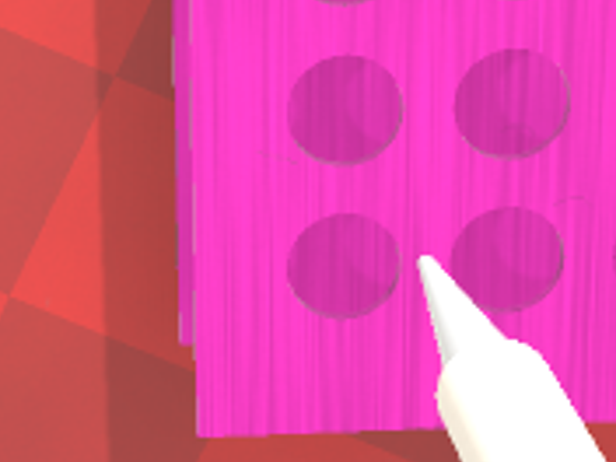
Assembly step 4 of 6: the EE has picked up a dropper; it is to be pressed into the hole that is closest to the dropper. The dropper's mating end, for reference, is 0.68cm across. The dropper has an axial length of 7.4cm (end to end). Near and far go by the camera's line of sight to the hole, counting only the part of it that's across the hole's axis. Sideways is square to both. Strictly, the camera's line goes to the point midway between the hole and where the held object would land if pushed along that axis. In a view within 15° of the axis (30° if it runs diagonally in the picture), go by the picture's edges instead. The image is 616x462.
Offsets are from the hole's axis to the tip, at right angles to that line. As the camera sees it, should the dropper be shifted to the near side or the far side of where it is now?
the near side
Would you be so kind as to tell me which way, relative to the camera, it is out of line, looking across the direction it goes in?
Away from the camera
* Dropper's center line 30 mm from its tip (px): x=500, y=404
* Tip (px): x=425, y=261
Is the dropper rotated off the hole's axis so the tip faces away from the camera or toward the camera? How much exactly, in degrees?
0°
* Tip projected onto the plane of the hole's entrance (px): x=352, y=122
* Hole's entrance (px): x=345, y=111
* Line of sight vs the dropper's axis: 25°
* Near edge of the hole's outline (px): x=319, y=62
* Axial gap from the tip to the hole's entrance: 42 mm
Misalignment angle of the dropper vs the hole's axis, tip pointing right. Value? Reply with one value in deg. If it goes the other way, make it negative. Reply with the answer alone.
0
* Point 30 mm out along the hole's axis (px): x=392, y=202
